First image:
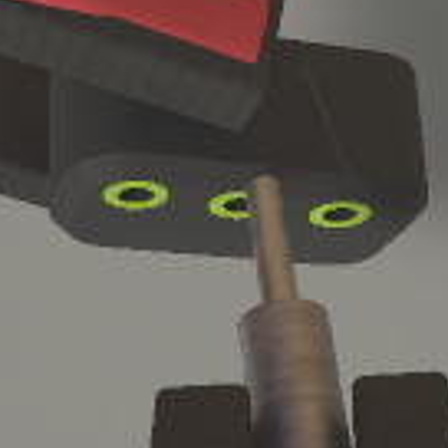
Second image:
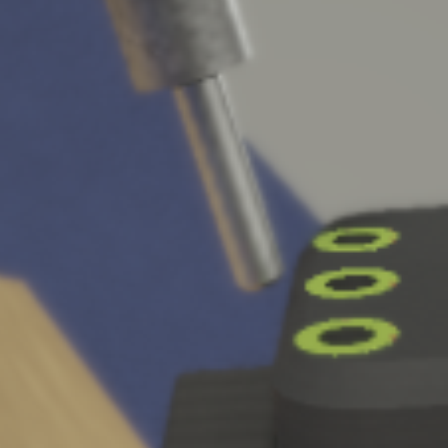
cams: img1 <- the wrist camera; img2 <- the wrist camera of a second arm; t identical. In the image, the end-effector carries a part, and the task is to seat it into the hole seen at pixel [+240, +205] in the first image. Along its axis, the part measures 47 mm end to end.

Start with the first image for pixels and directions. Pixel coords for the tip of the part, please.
(261,182)

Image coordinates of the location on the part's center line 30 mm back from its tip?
(299,426)

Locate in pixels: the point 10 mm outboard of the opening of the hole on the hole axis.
(244,285)

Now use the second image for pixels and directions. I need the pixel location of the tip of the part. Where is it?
(263,284)

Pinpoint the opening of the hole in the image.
(351,283)

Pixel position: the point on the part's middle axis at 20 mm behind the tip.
(186,48)

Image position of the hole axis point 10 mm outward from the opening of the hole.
(341,162)

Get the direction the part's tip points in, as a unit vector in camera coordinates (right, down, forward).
[0.29, 0.92, 0.25]

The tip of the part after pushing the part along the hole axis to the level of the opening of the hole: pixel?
(263,289)

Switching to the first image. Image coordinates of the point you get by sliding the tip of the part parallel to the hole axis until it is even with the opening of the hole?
(261,179)

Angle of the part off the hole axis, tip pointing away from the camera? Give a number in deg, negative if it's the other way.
10.7

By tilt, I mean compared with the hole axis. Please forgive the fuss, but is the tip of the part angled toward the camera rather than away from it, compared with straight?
No

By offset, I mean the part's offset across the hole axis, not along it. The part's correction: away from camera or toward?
Away from the camera.

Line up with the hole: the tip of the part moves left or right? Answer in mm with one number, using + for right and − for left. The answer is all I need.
-2.5

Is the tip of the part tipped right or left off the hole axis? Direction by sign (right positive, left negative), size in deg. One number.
-4.3

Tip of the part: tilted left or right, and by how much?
Left by 4.3°

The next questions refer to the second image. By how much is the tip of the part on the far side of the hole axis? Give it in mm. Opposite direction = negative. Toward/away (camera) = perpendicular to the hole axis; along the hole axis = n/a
0.7

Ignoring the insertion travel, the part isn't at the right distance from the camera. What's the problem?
It's too far from the camera.
